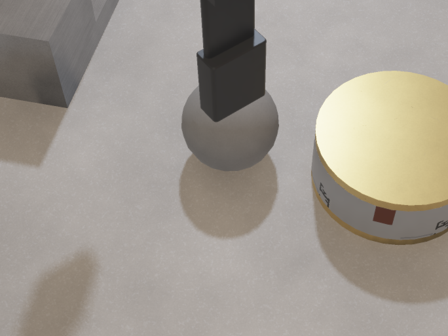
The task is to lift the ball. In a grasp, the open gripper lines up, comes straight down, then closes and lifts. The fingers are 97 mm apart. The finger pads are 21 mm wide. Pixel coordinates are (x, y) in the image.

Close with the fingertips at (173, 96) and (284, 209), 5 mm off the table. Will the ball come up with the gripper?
Yes
